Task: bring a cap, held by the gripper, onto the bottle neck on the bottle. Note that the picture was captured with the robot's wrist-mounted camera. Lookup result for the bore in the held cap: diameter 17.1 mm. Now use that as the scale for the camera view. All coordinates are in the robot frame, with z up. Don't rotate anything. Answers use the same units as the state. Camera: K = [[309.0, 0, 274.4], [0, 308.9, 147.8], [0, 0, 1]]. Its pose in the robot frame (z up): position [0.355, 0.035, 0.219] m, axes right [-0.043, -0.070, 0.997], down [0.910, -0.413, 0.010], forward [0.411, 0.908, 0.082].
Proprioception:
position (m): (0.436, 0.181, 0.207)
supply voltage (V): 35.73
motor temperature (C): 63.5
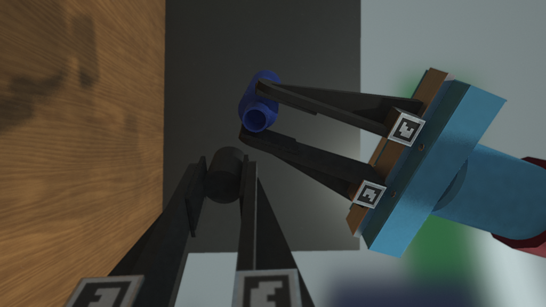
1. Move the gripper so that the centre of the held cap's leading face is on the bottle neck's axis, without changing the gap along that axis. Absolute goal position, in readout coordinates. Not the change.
(0.413, 0.180, 0.220)
